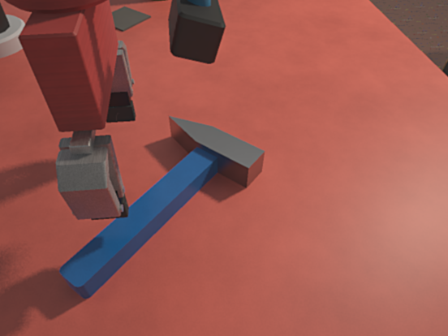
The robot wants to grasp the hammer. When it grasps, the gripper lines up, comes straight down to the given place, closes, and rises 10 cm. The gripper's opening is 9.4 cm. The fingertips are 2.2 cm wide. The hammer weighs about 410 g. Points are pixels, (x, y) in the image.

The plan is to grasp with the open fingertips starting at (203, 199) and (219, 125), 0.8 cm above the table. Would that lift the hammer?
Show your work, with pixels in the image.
Way in: clear.
The fingers overlap it by 1.7 cm from their tips.
Width at the pads: 5.2 cm
Once gripped, the pads press on it about 30° from head-on.
Weight: about 410 g
Center of mass: (213, 156), 0.2 cm horizontally from the middle of where it's gripped
The pads can hold that.
Answer: Yes.
